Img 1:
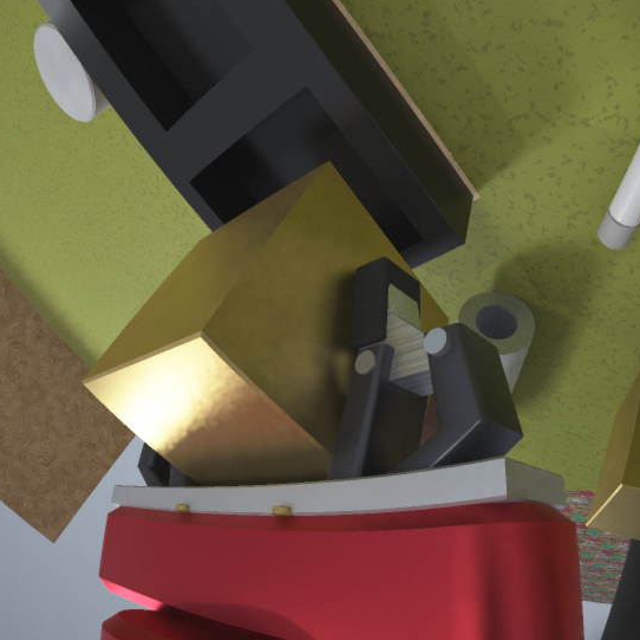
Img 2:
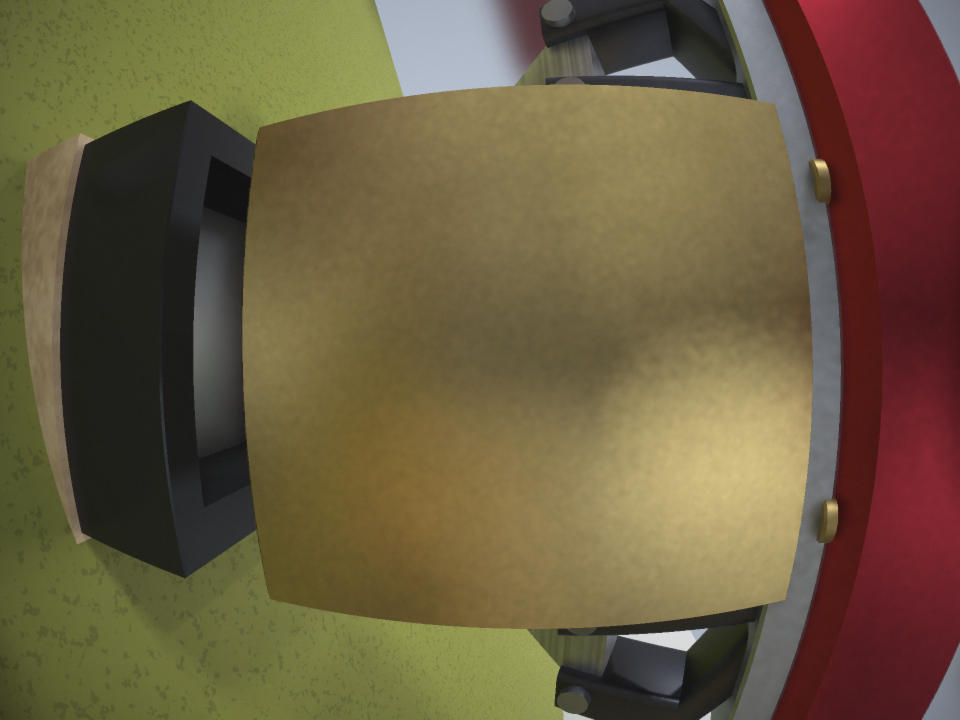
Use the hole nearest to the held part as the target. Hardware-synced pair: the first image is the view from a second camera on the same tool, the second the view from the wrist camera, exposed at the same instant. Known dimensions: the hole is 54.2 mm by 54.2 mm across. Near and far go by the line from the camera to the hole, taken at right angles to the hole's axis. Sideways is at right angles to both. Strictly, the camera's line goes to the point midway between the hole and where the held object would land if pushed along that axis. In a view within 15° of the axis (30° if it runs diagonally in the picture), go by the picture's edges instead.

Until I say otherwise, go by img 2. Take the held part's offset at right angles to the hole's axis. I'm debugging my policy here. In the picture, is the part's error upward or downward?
Downward
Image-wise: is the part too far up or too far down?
Too far down
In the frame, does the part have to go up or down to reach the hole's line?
It has to go up in the frame.
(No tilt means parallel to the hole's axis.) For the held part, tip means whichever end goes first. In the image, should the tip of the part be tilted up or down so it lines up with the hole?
up
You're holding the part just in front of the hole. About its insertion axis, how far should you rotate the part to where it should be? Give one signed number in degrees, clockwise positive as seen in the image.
-2°
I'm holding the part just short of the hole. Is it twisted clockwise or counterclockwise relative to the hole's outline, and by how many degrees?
Clockwise, 2 degrees.
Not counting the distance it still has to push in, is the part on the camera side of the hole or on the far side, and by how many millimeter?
On the camera side, 14.4 mm.
